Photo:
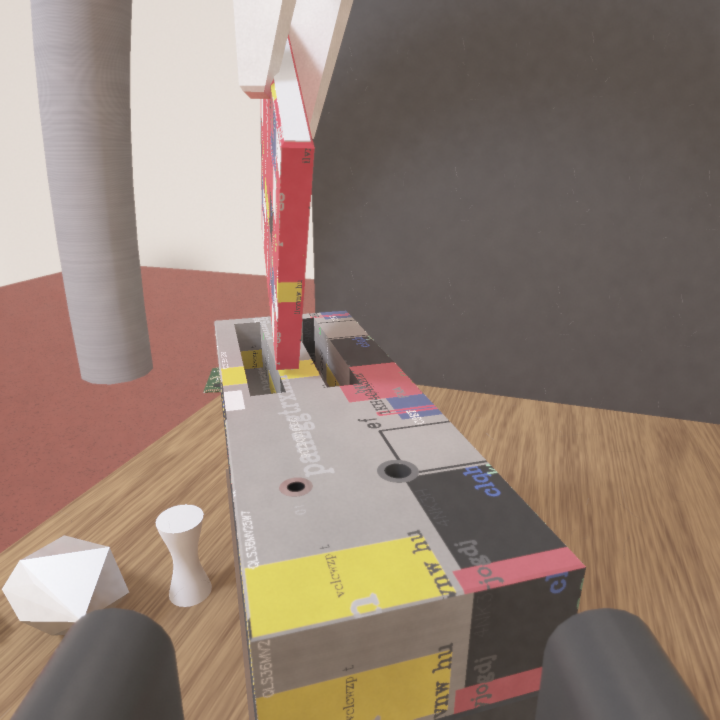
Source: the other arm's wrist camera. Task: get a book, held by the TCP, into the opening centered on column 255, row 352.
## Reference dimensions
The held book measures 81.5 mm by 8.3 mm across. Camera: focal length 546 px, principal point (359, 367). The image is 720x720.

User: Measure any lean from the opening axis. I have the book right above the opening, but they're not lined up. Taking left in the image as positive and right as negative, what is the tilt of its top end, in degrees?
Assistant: -3°
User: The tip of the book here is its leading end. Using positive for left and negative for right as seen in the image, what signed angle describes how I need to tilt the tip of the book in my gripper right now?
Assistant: -3°
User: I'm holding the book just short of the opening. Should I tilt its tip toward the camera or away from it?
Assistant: Toward the camera.
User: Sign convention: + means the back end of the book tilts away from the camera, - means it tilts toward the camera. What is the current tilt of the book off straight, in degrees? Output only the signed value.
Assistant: -30
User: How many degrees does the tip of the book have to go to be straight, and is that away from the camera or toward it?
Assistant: 30°, toward the camera
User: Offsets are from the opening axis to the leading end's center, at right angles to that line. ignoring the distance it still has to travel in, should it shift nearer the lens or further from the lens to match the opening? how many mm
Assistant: nearer the lens, 9.4 mm
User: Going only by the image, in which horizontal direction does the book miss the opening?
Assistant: Rightward
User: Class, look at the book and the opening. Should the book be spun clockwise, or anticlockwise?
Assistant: anticlockwise
